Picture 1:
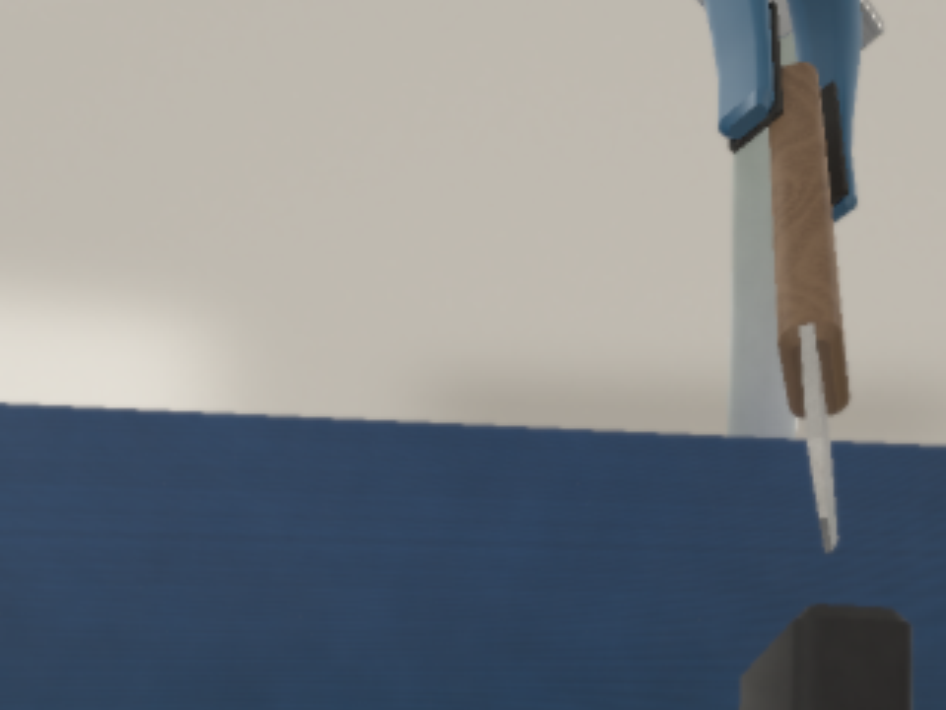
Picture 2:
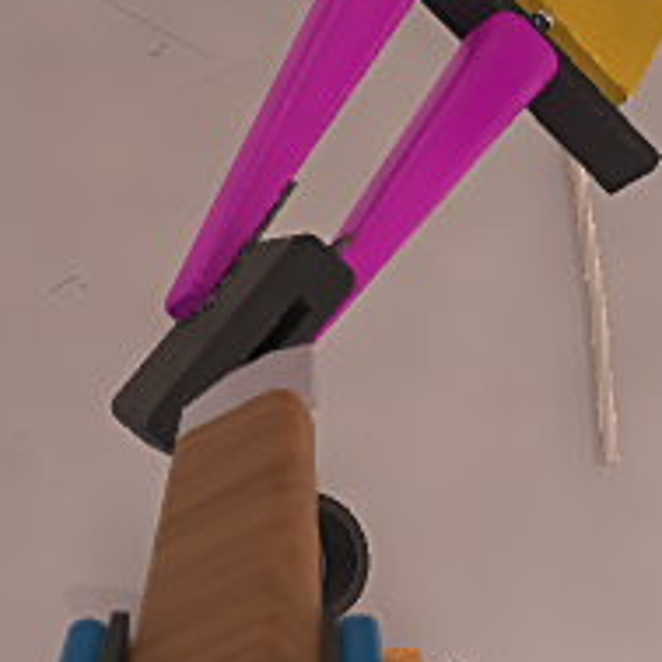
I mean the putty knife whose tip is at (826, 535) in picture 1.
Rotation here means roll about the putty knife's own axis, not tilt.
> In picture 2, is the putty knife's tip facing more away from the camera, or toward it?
Away

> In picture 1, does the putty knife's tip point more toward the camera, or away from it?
Toward

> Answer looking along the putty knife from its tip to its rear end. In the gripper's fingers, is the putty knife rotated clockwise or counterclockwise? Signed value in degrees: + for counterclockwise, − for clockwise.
-27.9

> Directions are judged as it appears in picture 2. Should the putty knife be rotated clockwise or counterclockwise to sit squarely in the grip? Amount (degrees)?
Clockwise, 27.9°
